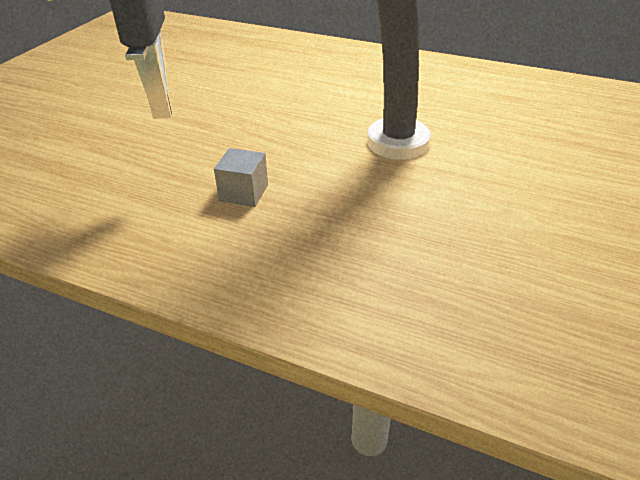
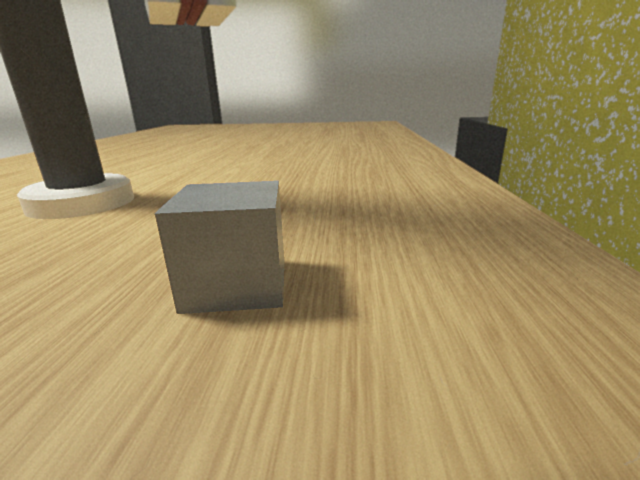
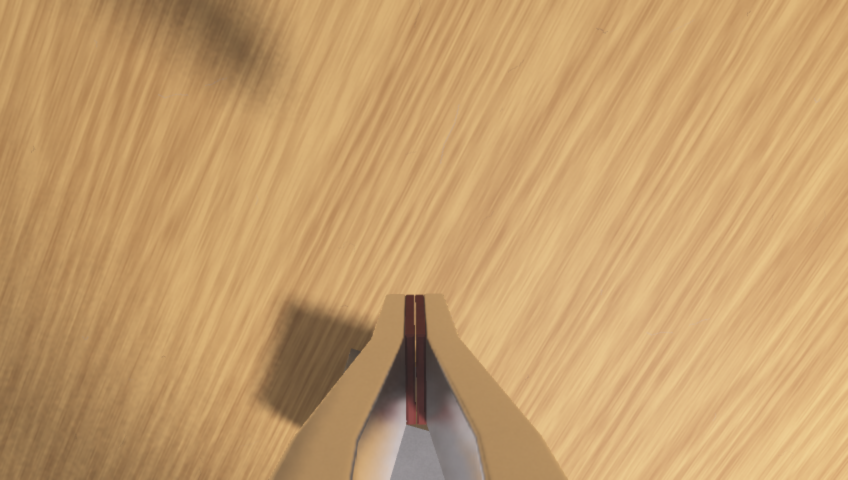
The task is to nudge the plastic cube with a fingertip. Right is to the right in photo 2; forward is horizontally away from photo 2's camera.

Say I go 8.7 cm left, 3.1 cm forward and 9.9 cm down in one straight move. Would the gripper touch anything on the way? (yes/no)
no
